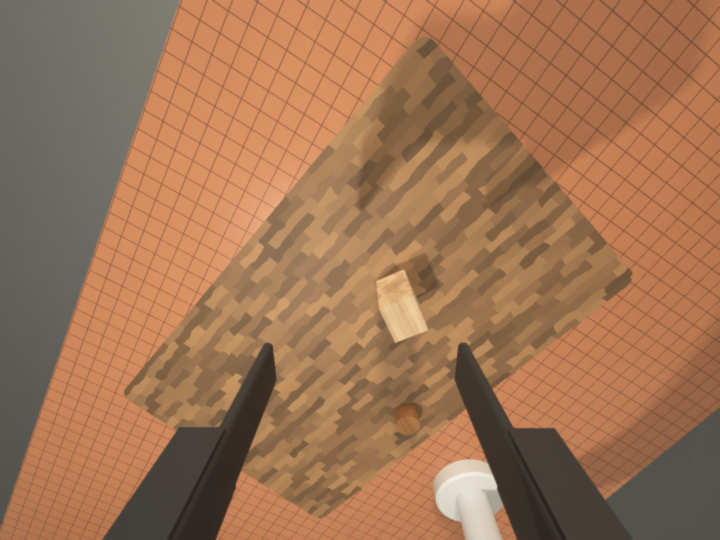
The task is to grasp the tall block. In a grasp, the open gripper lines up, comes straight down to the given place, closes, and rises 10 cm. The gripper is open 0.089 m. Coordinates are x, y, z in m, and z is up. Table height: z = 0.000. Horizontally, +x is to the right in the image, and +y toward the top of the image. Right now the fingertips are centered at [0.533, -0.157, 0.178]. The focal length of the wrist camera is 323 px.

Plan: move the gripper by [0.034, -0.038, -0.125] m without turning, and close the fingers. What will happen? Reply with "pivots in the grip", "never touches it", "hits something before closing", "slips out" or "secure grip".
secure grip
